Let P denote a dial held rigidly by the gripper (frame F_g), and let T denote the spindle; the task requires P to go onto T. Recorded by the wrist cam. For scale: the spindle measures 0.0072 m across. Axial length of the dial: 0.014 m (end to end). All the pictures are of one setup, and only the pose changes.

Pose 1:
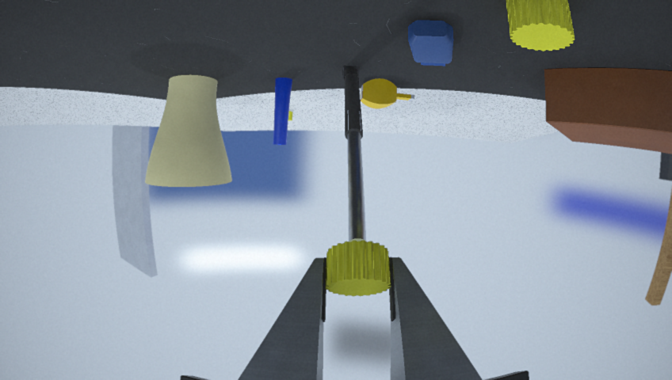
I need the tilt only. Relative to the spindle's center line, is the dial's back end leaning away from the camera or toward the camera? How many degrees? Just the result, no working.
0°

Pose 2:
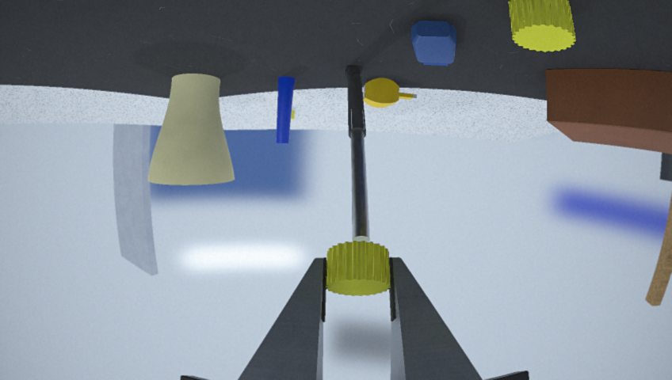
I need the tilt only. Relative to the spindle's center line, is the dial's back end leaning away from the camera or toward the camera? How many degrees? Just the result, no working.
away, 1°

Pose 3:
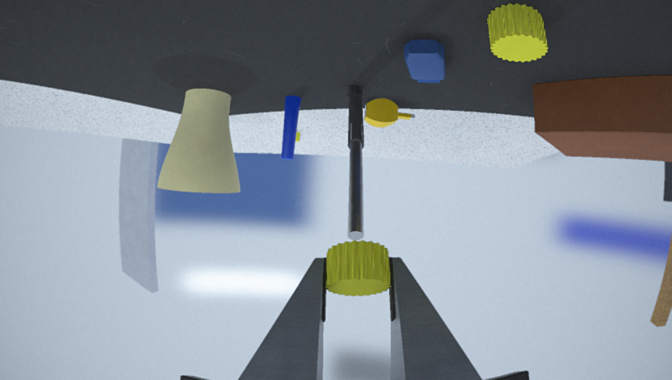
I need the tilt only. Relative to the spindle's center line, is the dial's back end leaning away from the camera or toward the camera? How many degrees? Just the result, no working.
away, 6°

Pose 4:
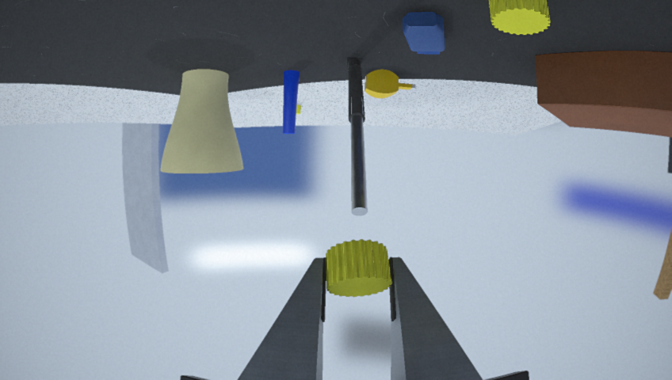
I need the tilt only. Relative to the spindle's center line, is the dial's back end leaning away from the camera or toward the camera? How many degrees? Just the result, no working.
toward, 2°

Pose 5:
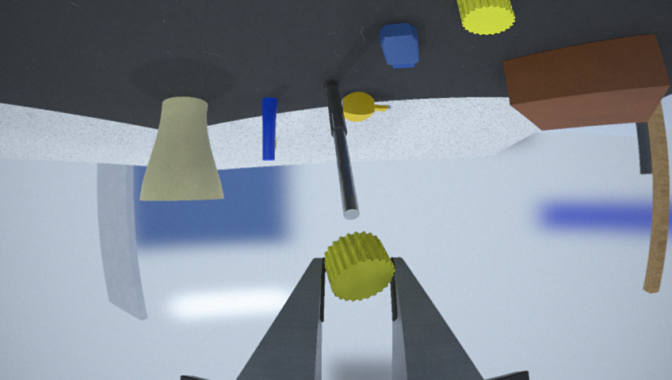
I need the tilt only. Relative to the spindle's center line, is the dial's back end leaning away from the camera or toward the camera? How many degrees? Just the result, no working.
toward, 11°

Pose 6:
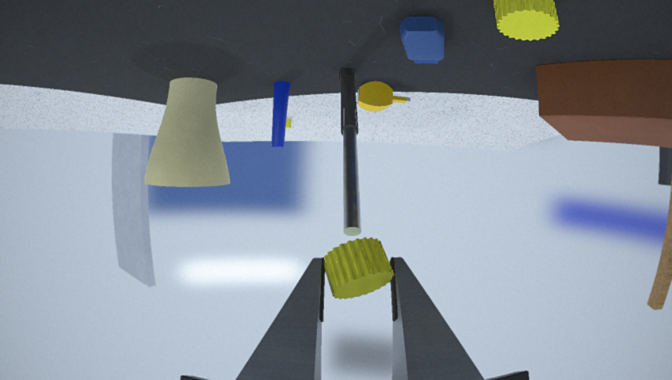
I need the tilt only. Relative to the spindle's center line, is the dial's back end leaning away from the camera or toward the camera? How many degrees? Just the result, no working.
away, 1°

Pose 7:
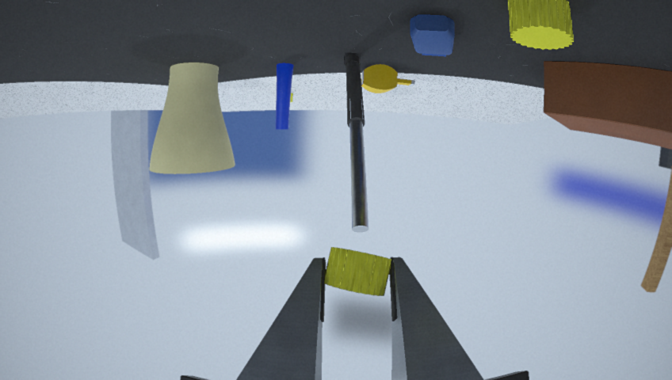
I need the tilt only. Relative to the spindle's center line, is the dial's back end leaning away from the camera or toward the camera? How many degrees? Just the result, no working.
away, 15°

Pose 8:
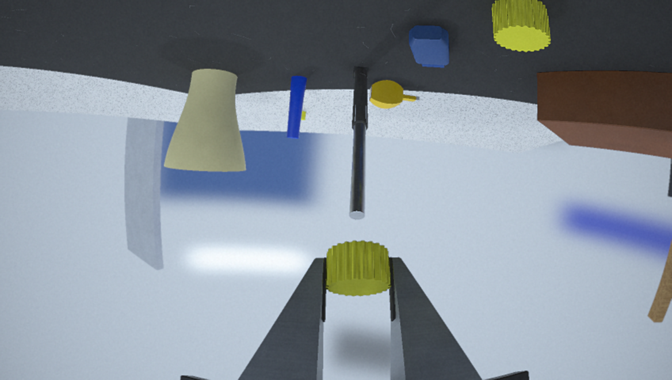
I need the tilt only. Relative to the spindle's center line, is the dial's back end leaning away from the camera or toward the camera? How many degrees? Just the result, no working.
away, 1°
